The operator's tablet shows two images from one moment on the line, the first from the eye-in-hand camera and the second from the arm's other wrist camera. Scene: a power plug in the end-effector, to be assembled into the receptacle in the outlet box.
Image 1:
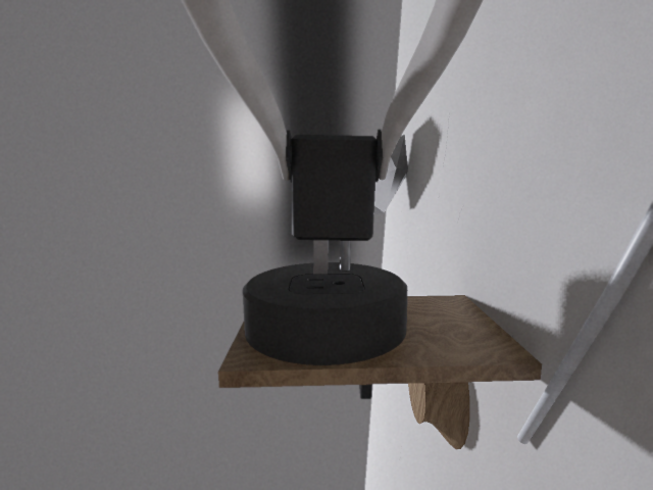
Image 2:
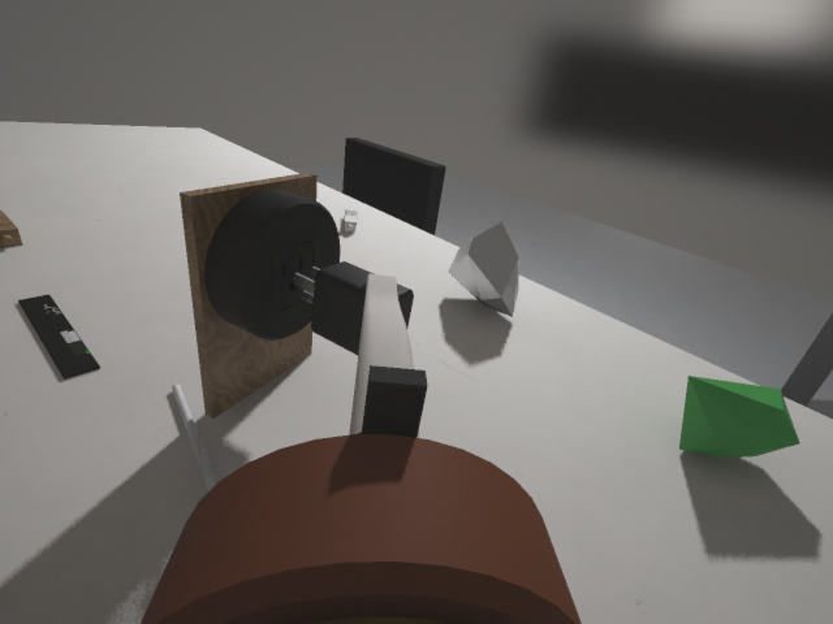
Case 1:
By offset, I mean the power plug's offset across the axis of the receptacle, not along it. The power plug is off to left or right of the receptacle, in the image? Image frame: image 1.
Right
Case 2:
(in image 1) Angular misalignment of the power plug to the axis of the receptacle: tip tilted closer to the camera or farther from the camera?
farther
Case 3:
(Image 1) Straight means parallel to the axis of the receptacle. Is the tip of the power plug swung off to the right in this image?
No.
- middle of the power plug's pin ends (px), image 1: (332, 269)
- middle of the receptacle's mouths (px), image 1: (326, 283)
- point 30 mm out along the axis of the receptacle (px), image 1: (325, 218)
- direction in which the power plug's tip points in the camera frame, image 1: [-0.02, 0.96, 0.27]
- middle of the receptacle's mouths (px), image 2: (293, 275)
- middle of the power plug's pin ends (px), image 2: (302, 284)
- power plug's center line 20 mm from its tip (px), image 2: (332, 298)
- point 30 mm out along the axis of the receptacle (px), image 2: (340, 294)
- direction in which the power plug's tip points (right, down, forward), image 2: [-0.84, -0.38, 0.40]
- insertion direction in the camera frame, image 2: [-0.87, -0.33, 0.36]
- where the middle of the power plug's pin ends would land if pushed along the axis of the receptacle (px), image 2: (293, 280)
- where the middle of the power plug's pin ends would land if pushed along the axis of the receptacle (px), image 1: (332, 282)
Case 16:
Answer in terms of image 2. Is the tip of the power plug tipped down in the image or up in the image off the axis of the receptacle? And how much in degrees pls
3° up
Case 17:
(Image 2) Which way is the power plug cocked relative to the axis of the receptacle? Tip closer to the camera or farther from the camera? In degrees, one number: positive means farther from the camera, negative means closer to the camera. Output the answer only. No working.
+2
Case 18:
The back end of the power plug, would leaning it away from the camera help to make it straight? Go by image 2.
Yes
